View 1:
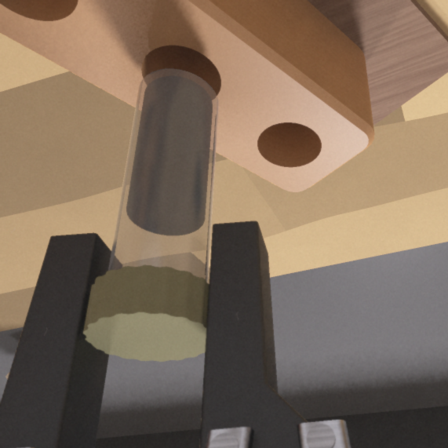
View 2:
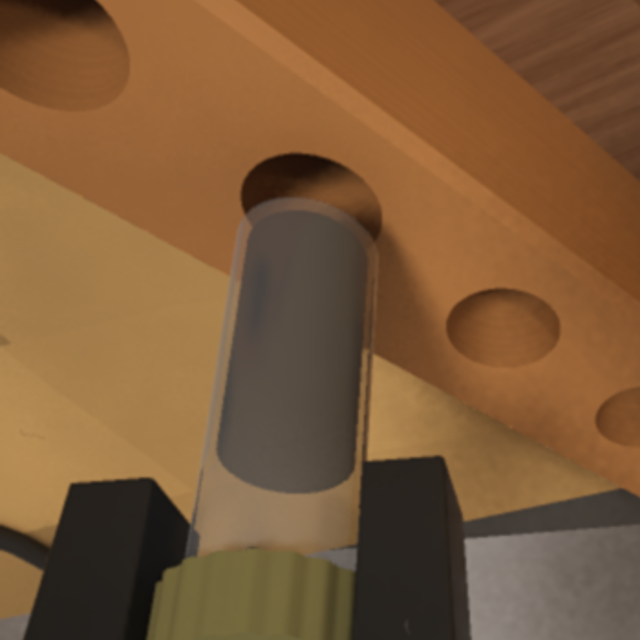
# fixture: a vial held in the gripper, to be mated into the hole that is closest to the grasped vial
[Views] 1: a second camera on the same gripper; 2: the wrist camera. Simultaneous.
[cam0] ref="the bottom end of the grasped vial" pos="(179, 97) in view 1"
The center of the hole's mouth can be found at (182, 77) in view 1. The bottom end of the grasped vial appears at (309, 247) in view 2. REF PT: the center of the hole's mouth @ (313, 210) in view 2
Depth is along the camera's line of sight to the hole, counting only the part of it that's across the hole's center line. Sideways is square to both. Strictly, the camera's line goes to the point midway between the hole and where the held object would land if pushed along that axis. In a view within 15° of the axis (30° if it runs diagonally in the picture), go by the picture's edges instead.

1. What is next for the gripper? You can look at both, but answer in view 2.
It's lined up and straight, so push it straight in.
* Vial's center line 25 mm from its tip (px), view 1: (170, 176)
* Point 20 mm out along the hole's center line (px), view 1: (175, 136)
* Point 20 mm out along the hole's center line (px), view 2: (301, 315)
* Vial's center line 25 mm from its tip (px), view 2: (294, 388)
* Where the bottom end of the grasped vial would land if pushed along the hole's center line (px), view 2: (313, 211)
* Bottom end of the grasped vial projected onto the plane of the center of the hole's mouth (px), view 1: (182, 77)
